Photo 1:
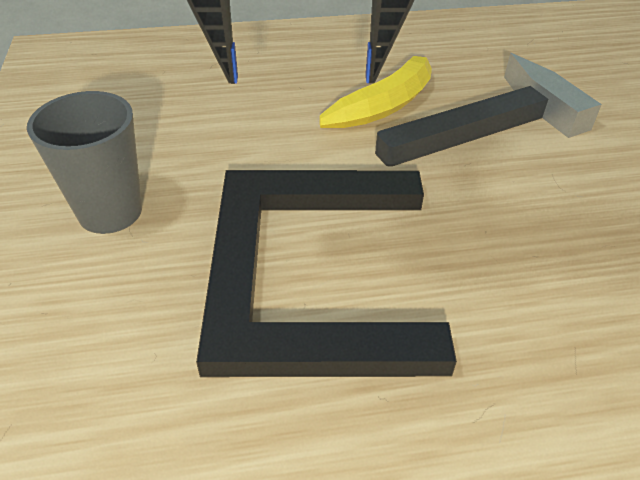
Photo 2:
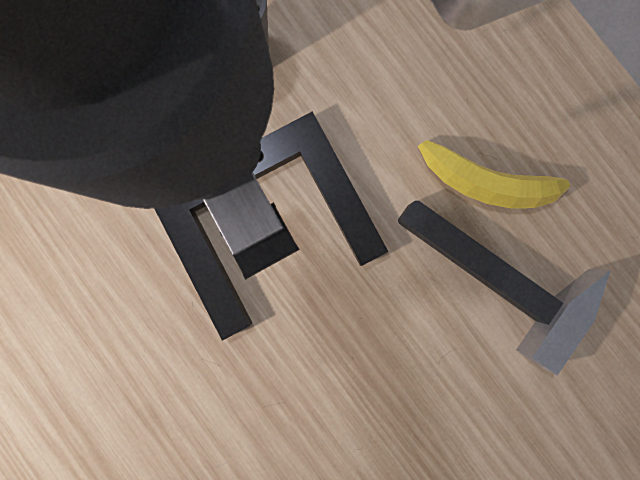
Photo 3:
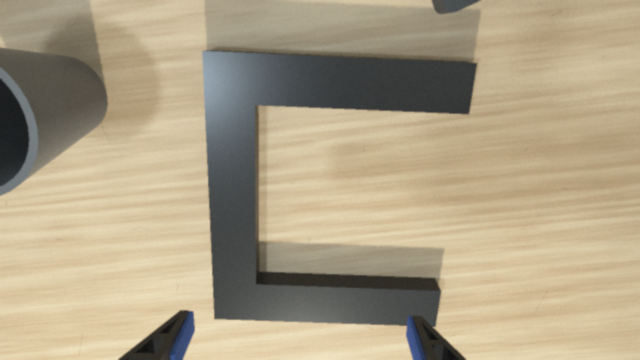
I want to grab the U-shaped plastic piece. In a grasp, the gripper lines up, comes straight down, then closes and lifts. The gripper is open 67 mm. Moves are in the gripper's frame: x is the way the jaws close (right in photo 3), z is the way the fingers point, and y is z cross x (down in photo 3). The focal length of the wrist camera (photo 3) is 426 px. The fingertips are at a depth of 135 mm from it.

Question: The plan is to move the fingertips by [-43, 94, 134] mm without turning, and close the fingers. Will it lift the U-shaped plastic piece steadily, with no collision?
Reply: No

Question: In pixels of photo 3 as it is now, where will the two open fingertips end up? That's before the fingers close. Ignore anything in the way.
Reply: [195, 309] and [293, 311]
